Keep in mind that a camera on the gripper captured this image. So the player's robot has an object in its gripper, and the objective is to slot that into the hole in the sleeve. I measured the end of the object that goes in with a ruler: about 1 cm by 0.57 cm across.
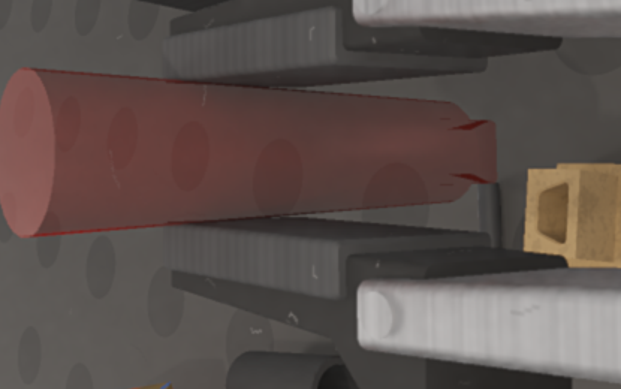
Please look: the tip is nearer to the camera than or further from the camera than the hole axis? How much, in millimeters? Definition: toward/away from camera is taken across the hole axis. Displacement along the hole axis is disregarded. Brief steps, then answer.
Tip at [483, 151], hole at [551, 212]
Gap along the axis ≈ 19.5 mm
Pushed straight in, it lands at [565, 165]
Its miss has a component of 7.6 px nearer to the camera
Scale that way ≈ 5.01 px/mm
Offset = 7.6 / 5.01 = 1.5 mm
Answer: 1.5 mm nearer
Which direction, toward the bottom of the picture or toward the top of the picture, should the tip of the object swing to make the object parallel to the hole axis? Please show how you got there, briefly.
Tip at [483, 151]
50 mm back along its center line: [227, 152]
If it were straight, that would be at [225, 109]
The difference has a component of 42.1 px toward the bottom of the picture
At about 7.24 px/mm, that's 42.1 / 7.24 = 5.8 mm
Its back end leans asin(5.8 / 50) = 7° that way, so its tip points toward the top of the picture
Answer: Down
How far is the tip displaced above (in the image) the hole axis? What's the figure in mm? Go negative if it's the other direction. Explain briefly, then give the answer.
Tip at [483, 151], hole at [551, 212]
Gap along the axis ≈ 19.5 mm
Pushed straight in, it lands at [565, 165]
Its miss has a component of 48.6 px toward the top of the picture
Scale that way ≈ 5.89 px/mm
Offset = 48.6 / 5.89 = 8.3 mm
Answer: +8.3
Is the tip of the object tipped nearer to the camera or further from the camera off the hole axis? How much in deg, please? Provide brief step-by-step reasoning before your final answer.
If it were straight, the object would be seen about 43° from end-on
It's seen about 41° from end-on
Its back end leans 43 - 41 = 2° nearer to the camera, so its tip points further from the camera
Answer: 2° further
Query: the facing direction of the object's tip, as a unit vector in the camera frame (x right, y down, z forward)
[0.88, 0.03, 0.48]
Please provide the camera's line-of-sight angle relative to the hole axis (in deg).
39
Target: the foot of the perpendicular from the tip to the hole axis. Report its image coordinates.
[468, 201]
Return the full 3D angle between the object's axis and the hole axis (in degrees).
7
